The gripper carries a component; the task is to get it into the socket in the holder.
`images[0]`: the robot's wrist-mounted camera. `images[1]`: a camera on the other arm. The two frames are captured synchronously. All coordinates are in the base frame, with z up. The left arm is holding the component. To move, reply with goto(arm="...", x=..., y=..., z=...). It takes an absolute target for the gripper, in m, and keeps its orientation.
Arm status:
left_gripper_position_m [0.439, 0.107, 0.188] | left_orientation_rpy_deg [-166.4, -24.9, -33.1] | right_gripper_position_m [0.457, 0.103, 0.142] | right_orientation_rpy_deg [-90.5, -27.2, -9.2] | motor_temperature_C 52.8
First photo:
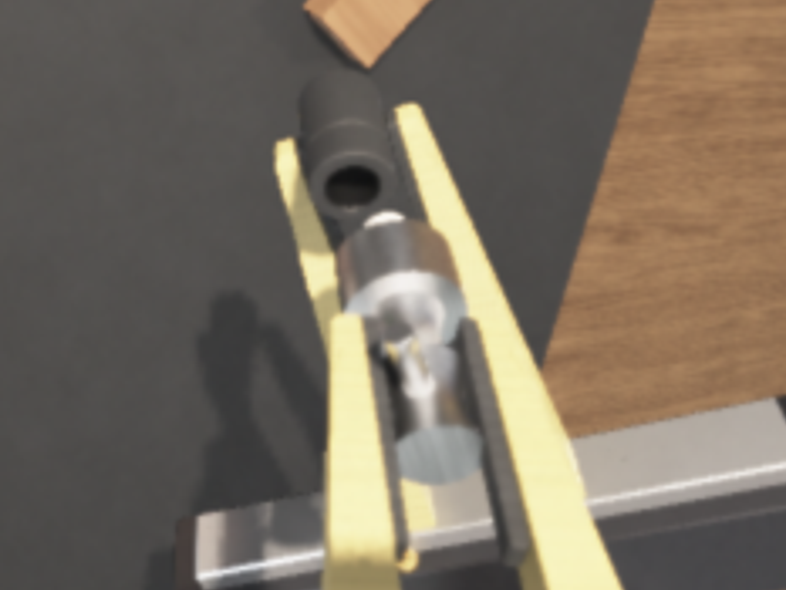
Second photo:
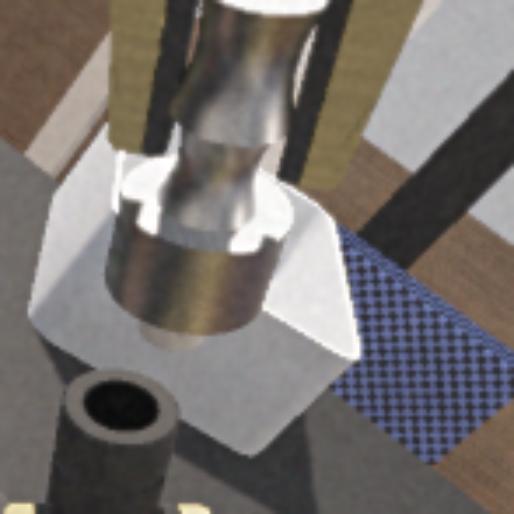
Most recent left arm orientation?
[-166.4, -24.9, -33.1]
